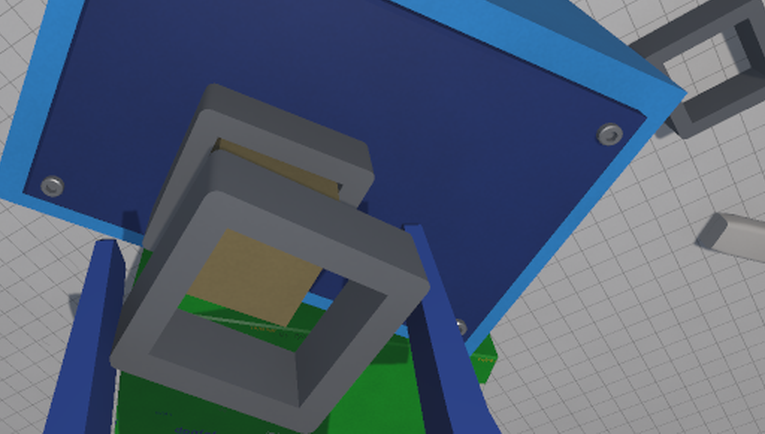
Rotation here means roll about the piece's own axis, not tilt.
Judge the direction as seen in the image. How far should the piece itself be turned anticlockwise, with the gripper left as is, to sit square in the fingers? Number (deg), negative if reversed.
30
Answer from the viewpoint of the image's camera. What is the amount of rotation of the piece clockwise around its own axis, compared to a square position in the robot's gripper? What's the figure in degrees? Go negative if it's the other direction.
30
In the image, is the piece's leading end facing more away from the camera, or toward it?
away
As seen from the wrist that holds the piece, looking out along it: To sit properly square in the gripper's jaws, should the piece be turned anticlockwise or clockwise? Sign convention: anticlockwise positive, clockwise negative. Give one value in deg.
30
